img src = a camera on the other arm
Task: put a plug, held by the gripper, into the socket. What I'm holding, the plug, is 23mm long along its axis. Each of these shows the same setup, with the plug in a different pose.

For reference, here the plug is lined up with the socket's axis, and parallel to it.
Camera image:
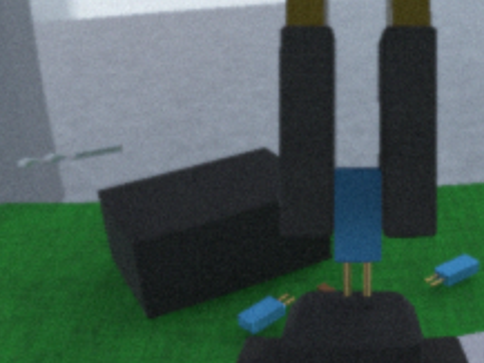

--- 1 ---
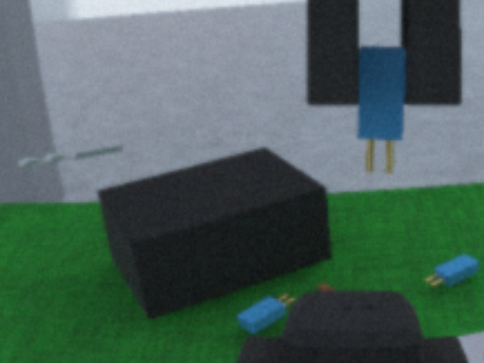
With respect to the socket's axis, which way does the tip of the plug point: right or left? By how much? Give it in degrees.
1.4° left

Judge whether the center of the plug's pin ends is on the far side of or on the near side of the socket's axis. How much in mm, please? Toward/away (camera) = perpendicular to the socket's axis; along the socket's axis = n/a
5.2 mm to the far side

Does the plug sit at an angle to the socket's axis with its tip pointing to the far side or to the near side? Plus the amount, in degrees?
8.9° to the far side
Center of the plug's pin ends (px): x=379, y=172
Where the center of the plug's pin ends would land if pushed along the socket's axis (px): x=378, y=299

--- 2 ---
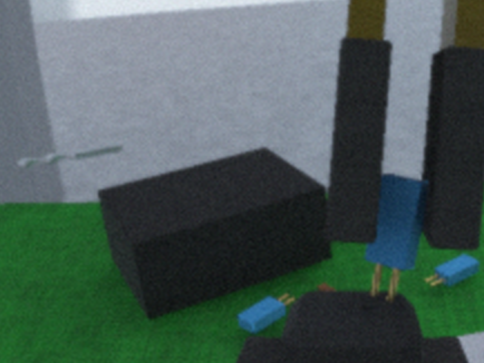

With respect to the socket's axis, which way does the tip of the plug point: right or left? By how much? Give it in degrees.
11.1° left

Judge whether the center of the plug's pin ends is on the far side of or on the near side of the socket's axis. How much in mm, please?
4.4 mm to the far side

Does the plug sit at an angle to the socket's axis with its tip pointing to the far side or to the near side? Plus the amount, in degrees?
0.9° to the near side
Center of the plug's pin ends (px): x=381, y=297
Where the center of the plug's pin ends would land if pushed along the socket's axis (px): x=381, y=300

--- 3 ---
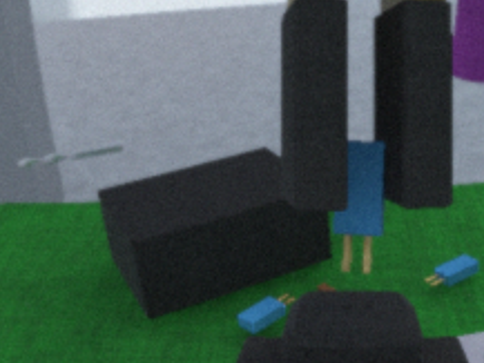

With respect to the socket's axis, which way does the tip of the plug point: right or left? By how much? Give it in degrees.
3.1° left

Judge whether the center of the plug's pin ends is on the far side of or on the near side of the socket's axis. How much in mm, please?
2.3 mm to the near side

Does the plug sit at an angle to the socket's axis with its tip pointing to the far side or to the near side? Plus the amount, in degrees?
9.8° to the near side
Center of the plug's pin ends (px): x=356, y=271
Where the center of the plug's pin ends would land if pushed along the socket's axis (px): x=356, y=310

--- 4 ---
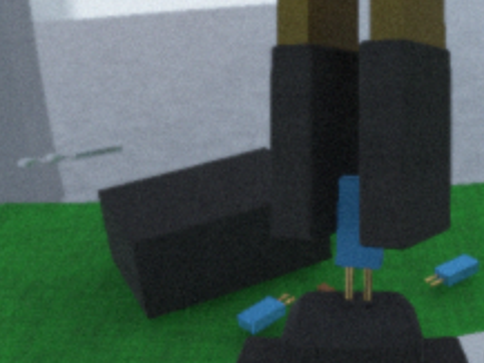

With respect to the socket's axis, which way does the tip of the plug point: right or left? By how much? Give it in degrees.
2.5° left

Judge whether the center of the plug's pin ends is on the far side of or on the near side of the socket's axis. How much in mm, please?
4.8 mm to the far side

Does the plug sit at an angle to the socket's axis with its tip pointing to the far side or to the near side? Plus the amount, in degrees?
1.3° to the far side
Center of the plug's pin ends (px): x=358, y=298
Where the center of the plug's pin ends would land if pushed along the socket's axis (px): x=358, y=300

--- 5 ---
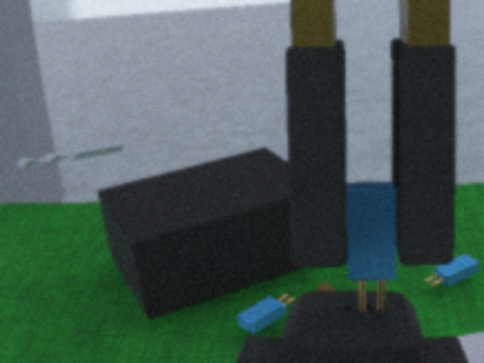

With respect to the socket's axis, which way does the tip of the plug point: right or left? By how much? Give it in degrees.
0.7° right

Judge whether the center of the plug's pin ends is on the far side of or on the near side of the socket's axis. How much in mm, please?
2.4 mm to the near side

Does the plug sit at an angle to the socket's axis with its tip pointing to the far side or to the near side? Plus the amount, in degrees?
8.9° to the far side
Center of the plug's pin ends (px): x=372, y=309
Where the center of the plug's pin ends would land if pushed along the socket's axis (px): x=372, y=311

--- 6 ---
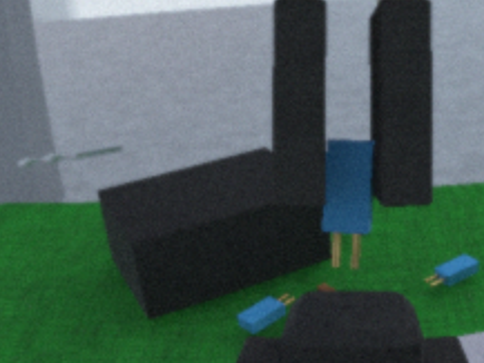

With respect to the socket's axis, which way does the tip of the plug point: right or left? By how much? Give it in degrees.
2.9° left

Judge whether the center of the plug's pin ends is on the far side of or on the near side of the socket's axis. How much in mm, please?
1.3 mm to the far side

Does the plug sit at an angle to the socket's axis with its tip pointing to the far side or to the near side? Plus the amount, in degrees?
0.7° to the near side
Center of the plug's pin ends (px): x=345, y=266
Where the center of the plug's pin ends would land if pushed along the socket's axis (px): x=345, y=305

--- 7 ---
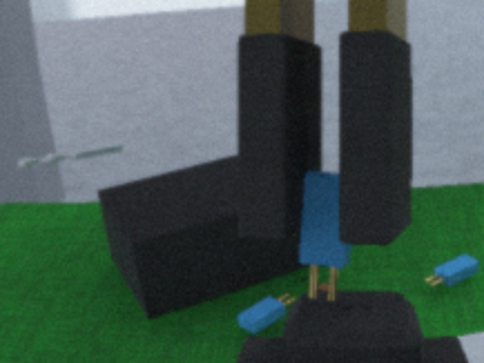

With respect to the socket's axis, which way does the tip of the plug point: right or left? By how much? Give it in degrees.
4.1° left

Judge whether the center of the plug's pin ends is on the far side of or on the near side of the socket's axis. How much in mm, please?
1.0 mm to the far side

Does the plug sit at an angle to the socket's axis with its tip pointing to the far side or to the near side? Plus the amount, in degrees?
0.6° to the far side
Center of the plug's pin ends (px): x=322, y=298
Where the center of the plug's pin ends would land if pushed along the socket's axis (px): x=322, y=305
